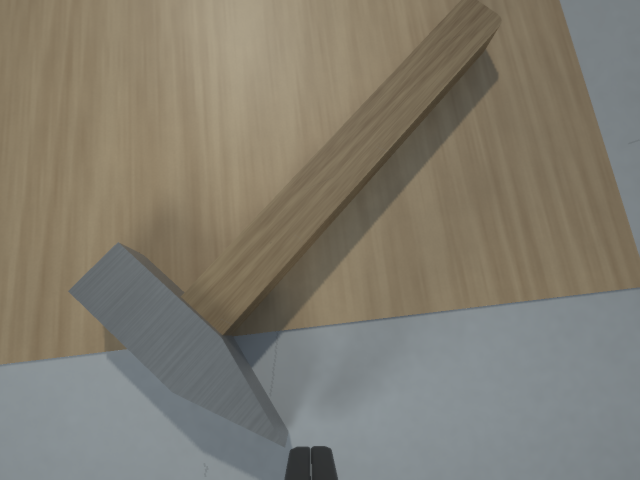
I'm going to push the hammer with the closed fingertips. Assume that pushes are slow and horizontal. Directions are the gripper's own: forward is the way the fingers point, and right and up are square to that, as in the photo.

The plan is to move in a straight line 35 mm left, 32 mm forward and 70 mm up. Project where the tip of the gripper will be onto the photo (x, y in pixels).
(207, 215)

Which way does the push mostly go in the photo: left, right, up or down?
up

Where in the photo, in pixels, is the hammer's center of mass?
(200, 311)

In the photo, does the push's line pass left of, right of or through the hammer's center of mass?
Right of it

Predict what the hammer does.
It slides, and turns counterclockwise by about 35° (seen from above).

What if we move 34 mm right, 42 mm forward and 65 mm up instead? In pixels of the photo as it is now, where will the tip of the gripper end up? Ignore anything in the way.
(397, 222)

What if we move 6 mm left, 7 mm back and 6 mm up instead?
(290, 452)
